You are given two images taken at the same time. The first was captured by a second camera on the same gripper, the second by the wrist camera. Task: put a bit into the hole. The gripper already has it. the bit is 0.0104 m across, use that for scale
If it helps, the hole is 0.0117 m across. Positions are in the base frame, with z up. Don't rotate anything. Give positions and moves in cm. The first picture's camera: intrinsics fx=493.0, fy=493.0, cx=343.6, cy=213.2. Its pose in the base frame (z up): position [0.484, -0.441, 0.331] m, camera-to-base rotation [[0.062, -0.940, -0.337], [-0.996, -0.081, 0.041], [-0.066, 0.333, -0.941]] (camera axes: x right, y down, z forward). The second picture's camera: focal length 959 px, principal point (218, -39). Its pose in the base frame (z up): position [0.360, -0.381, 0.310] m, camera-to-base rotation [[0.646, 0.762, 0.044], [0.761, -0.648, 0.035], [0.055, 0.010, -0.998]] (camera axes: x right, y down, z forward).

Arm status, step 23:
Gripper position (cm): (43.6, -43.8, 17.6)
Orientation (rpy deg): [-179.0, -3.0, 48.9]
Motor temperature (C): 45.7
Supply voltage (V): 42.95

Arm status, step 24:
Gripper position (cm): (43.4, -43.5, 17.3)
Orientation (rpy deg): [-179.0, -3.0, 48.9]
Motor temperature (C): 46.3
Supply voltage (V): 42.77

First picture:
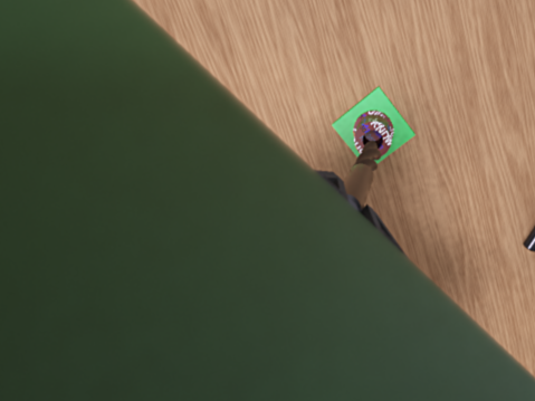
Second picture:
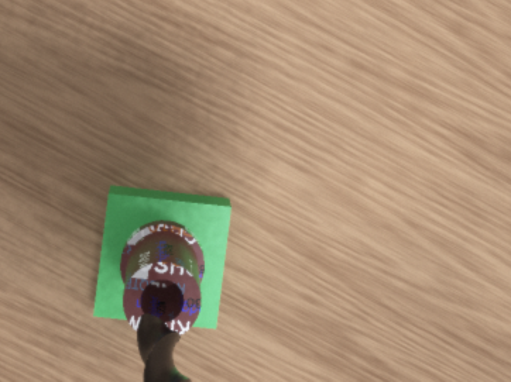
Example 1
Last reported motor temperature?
46.3 C

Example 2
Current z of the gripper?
17.3 cm

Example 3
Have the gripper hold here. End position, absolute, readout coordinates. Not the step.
(43.4, -43.5, 17.3)

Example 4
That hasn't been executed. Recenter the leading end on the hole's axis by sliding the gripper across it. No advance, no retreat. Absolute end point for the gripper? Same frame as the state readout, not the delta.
(43.5, -43.4, 17.3)
